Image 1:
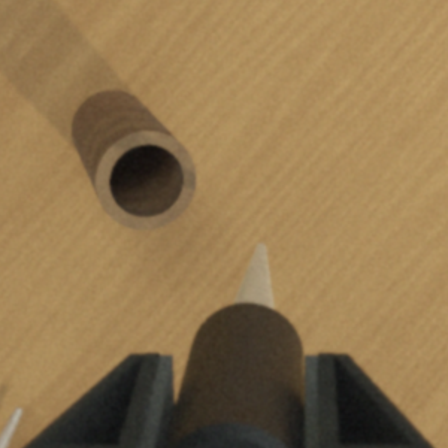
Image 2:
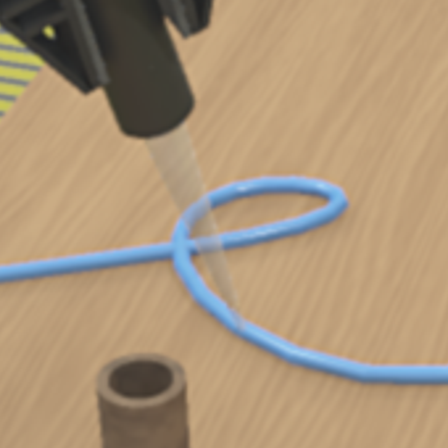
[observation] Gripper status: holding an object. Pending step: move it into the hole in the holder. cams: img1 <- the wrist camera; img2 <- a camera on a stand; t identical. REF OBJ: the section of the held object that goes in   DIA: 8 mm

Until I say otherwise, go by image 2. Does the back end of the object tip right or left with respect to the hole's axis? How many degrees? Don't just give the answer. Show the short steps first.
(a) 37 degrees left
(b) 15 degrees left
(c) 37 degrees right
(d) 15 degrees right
Tip at [241, 327]
50 mm back along its center line: [156, 112]
If it were straight, that would be at [233, 84]
The difference has a component of 78.1 px left
At about 5.99 px/mm, that's 78.1 / 5.99 = 13.0 mm
Its back end leans asin(13.0 / 50) = 15° that way, so its tip points right
Final answer: b
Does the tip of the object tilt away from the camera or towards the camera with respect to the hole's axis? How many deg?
5 degrees away
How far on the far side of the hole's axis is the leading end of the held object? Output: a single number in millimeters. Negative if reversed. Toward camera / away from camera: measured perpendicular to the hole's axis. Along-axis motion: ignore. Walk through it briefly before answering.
Image 2: tip at [241, 327], hole at [140, 379]
Image 1: tip at [261, 247], hole at [146, 181]
Let g be the gap along the axis, d the offset away from image 2's camera, and s the offset to the right in image 2
s ≈ 19.3 mm
In image 2 it looks 7.9 mm out along the axis: 0.8 g + 0.59 d - 0.02 s = 7.9
In image 1 it looks 9.3 mm across the axis (right is positive): 0.8 d + 0.6 s = 9.3
Solving: g = 12.5 mm, d = -2.8 mm
Final answer: -2.8
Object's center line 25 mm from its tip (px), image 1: [255, 294]
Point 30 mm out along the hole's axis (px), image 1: [176, 224]
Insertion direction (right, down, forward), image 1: [-0.27, -0.13, 0.95]
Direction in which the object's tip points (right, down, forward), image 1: [0.00, -0.12, 0.99]
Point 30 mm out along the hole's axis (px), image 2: [130, 246]
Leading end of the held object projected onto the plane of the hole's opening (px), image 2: [243, 381]
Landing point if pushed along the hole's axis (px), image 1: [244, 228]
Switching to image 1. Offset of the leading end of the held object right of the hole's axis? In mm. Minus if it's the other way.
17.0
